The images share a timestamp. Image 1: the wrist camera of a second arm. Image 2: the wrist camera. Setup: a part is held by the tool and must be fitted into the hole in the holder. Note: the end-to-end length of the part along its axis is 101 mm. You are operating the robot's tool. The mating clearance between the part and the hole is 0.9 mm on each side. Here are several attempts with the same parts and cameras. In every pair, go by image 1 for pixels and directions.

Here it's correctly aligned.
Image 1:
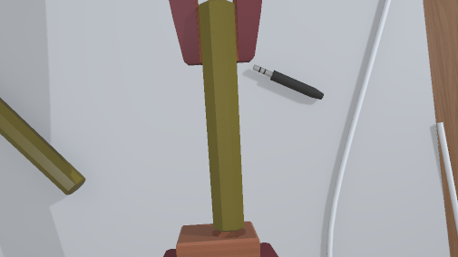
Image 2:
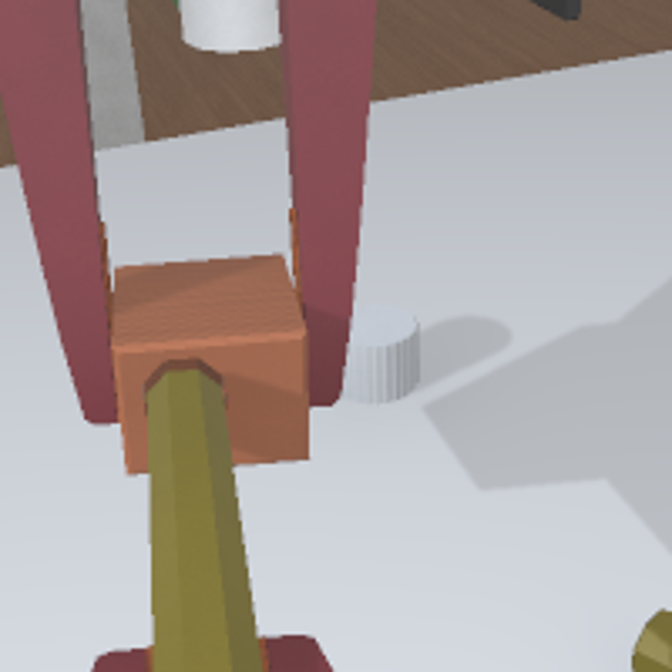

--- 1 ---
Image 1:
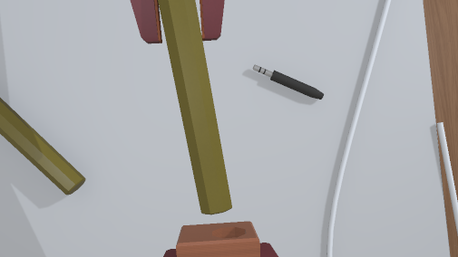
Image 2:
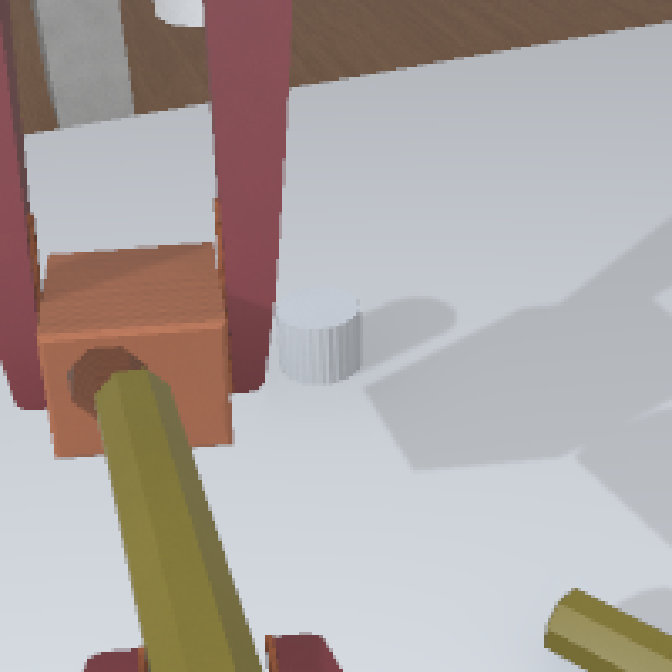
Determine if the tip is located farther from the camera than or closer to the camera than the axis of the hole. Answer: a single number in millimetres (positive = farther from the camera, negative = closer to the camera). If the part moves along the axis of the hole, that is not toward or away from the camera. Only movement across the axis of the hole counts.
-2
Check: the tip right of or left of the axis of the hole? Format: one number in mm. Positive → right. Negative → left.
-5
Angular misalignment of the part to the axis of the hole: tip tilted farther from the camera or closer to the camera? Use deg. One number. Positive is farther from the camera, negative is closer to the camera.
0.6
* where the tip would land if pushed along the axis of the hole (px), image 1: (218, 234)
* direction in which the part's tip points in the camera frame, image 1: [0.18, 0.96, 0.23]

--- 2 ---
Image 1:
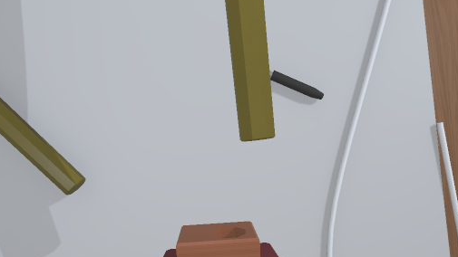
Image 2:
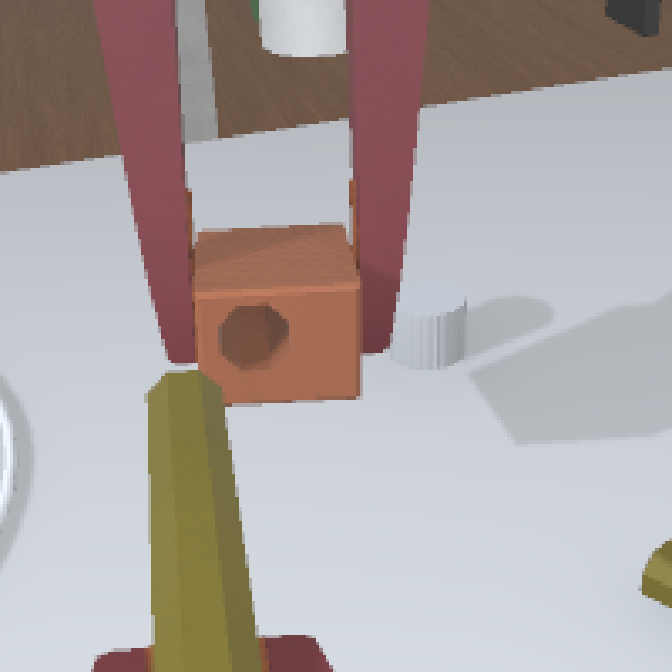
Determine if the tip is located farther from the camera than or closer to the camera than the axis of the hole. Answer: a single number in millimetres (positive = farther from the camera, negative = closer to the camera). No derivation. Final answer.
-5
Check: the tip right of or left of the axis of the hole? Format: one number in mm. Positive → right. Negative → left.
16
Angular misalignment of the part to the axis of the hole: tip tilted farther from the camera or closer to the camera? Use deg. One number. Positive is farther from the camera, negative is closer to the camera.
-0.5
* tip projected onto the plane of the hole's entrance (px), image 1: (260, 234)
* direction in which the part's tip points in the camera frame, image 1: [0.12, 0.97, 0.21]

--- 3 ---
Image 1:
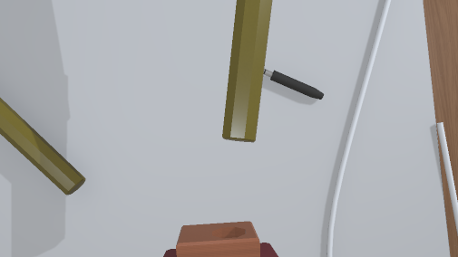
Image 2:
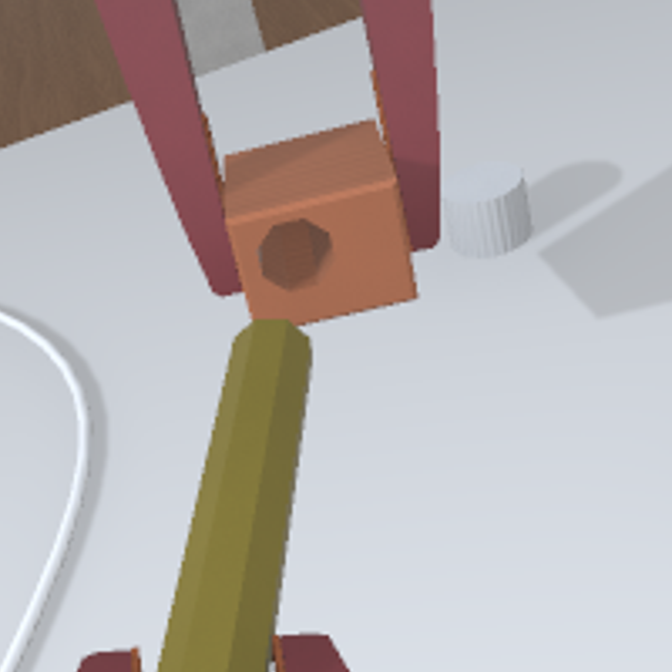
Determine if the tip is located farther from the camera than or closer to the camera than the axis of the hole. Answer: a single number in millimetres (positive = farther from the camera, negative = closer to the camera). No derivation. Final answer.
-1
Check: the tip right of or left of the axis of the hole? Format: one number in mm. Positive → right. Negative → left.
7
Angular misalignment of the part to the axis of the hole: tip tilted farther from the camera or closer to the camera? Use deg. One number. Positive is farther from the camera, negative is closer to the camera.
-5.1
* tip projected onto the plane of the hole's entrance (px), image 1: (243, 232)
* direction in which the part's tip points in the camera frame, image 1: [-0.11, 0.98, 0.14]

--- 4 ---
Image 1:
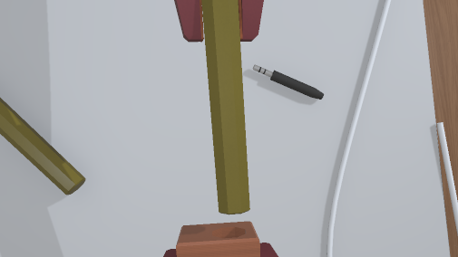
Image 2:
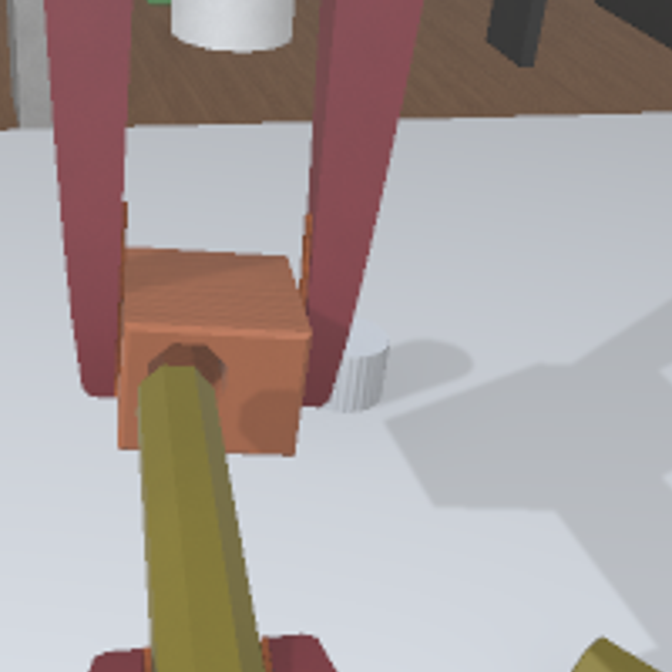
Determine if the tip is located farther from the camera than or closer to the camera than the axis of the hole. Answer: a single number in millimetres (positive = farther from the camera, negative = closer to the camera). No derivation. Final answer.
-2
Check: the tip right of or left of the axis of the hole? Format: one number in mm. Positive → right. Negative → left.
3
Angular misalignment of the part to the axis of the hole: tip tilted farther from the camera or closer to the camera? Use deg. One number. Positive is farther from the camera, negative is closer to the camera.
0.0
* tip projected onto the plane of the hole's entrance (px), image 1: (235, 233)
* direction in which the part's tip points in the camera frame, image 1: [0.07, 0.97, 0.22]
